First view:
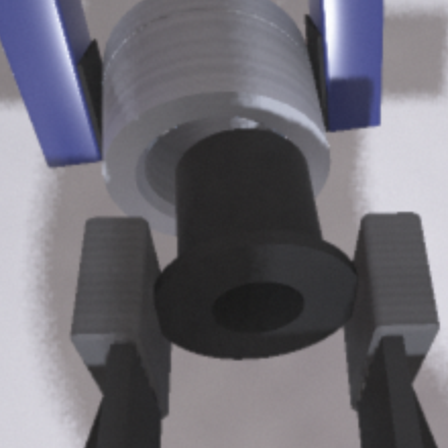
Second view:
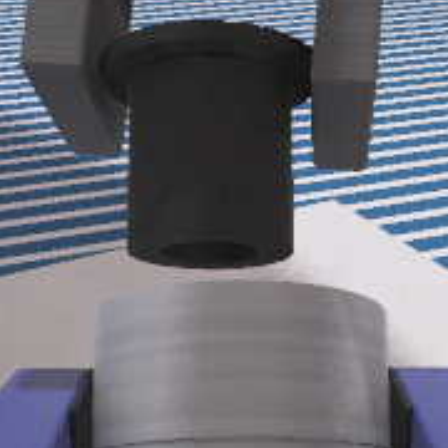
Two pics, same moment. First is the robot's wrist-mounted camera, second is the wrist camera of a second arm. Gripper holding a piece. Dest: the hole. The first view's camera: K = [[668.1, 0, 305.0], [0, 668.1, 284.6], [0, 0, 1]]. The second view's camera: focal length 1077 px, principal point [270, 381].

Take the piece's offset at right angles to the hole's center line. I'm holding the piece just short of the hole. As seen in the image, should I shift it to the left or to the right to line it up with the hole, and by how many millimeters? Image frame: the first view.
To the left, 3 mm
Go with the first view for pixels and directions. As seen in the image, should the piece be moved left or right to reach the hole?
Left
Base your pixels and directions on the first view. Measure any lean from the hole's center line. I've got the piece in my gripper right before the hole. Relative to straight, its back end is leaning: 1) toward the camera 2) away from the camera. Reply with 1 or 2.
1
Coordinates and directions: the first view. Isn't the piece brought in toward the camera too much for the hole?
Yes
